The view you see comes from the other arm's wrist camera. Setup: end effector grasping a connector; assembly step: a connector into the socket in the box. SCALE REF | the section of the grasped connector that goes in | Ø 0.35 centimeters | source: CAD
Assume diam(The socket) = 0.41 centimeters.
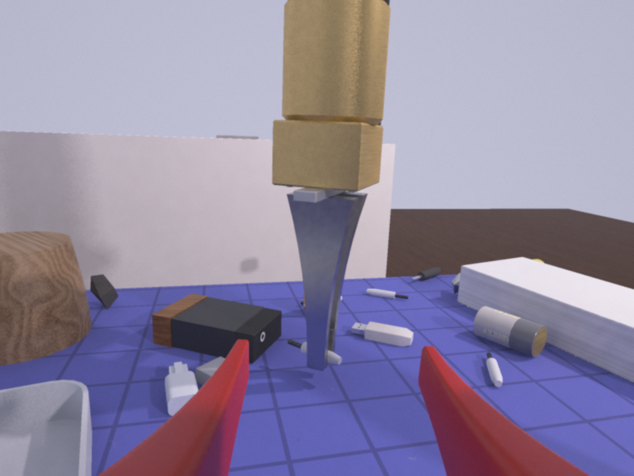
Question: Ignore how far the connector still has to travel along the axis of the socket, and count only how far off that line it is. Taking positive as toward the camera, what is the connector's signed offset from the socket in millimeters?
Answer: +6.6 mm
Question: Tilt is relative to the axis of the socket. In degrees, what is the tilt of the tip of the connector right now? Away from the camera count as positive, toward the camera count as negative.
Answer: +14°
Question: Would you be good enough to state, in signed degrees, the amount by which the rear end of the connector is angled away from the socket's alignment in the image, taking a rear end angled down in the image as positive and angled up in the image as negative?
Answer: +8°
